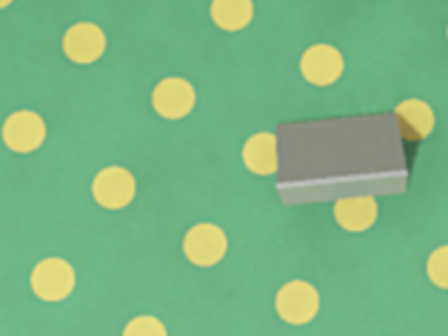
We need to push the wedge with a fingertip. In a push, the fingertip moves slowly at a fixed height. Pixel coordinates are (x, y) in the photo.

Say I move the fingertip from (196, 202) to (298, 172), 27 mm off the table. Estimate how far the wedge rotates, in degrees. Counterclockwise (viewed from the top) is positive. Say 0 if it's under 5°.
0
